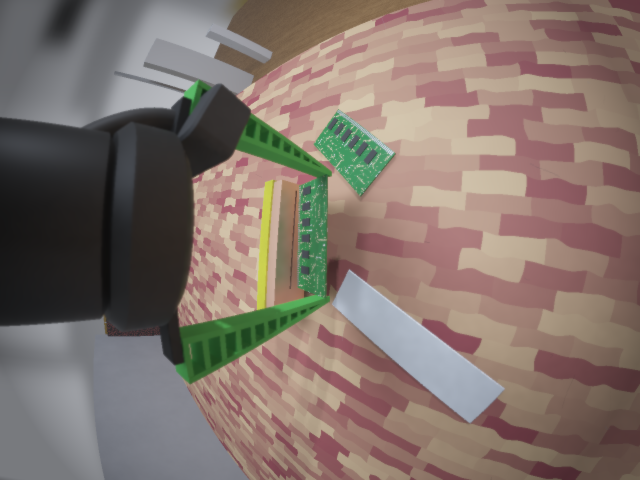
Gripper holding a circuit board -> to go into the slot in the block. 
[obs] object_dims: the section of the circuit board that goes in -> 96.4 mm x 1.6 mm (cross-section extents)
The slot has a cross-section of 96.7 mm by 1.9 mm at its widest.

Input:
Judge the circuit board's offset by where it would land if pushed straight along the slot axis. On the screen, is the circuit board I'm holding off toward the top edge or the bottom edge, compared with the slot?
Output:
top
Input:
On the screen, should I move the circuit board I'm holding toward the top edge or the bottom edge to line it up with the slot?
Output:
bottom
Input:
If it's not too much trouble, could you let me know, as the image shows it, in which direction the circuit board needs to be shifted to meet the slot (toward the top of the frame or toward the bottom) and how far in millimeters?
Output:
Toward the bottom of the frame, 2.4 mm
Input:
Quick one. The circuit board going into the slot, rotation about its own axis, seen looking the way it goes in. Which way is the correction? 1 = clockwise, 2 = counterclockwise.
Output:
1
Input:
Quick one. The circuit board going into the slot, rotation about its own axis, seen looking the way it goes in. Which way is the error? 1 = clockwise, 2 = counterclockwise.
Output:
2
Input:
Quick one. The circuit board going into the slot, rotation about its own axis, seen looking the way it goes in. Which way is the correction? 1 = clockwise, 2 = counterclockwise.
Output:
1
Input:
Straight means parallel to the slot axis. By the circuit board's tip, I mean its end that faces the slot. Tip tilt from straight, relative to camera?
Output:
15° away from the camera.
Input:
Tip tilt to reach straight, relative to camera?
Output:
15° toward the camera.
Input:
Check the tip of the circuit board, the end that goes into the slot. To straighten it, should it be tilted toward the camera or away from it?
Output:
Toward the camera
